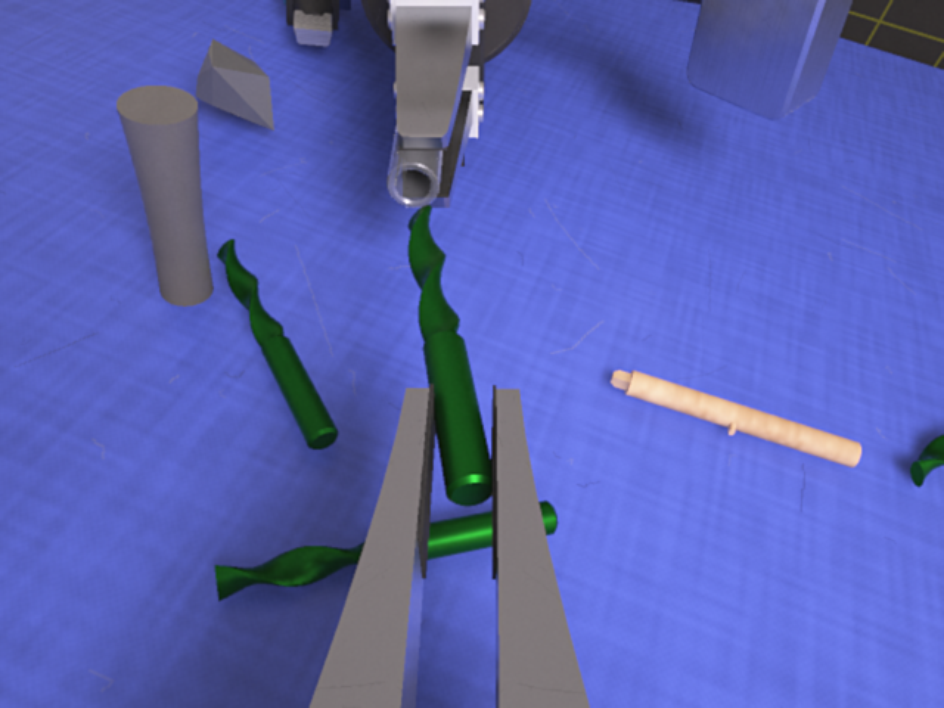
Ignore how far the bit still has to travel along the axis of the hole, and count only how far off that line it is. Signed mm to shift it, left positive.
2.5 mm
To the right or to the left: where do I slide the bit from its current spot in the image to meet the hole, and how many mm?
To the left, 2.5 mm
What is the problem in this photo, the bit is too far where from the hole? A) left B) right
B
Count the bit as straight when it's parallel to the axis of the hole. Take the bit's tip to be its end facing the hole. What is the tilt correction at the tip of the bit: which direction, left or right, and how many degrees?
Right, 10°
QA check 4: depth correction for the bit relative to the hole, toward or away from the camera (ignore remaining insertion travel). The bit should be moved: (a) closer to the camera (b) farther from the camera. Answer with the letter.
b
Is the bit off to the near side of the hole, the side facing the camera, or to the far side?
near
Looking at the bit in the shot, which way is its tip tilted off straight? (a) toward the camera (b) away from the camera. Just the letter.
b
